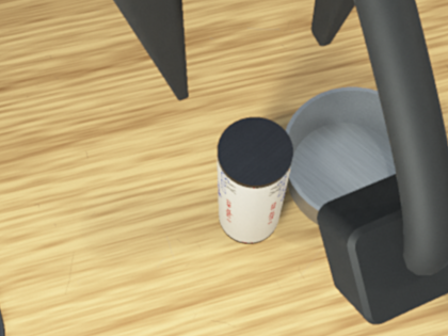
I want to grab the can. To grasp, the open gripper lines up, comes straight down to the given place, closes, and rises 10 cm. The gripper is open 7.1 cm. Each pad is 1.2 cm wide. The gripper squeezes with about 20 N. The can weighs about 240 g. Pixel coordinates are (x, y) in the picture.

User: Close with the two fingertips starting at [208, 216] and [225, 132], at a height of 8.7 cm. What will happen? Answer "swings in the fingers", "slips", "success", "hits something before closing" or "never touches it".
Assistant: slips
